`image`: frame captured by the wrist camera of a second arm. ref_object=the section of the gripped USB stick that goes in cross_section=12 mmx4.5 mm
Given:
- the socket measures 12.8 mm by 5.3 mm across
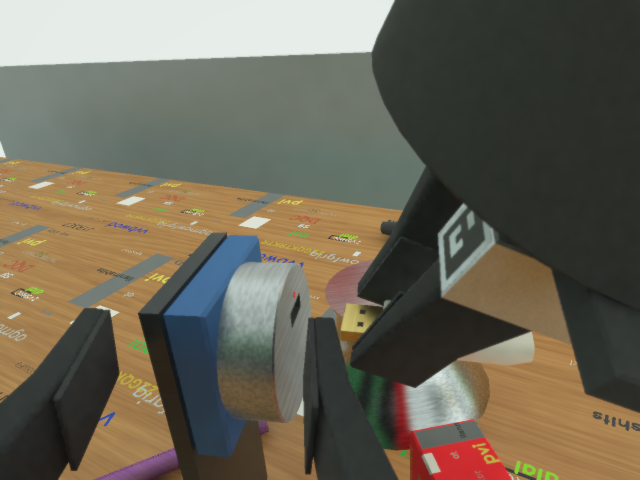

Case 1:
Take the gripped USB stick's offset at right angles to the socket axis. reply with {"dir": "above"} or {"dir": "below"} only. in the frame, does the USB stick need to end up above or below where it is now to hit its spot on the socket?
{"dir": "above"}
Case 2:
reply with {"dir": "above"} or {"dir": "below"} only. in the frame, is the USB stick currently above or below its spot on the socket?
{"dir": "below"}
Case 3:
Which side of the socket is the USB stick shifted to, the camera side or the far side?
The far side, 2.2 mm.
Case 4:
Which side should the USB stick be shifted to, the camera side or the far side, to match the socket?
The camera side, 2.2 mm.
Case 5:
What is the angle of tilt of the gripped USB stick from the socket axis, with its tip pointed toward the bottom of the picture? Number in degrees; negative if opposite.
-3
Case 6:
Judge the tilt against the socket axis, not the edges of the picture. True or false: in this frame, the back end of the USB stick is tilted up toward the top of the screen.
False
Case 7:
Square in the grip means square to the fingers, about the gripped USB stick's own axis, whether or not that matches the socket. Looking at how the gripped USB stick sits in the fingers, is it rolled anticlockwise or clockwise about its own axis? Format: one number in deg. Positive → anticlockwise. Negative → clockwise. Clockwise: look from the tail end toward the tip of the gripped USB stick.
-8
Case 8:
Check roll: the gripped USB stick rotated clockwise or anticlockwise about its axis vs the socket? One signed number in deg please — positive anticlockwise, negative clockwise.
11
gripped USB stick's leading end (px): (343, 321)
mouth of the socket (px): (295, 309)
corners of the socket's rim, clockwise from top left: (299, 292), (300, 306), (291, 329), (290, 314)
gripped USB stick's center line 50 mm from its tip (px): (514, 337)
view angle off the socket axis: 76°
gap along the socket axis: 14.7 mm
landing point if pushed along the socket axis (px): (296, 319)
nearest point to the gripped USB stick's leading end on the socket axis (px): (342, 311)
